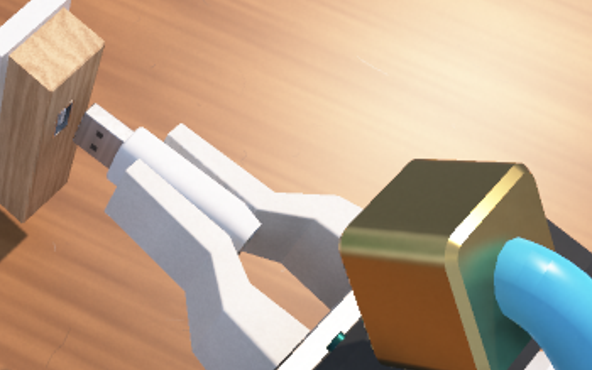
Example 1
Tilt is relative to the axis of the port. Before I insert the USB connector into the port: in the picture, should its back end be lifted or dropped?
Dropped
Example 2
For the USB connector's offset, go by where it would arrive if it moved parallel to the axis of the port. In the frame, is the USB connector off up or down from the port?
up
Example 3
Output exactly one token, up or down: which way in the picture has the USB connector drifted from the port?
up
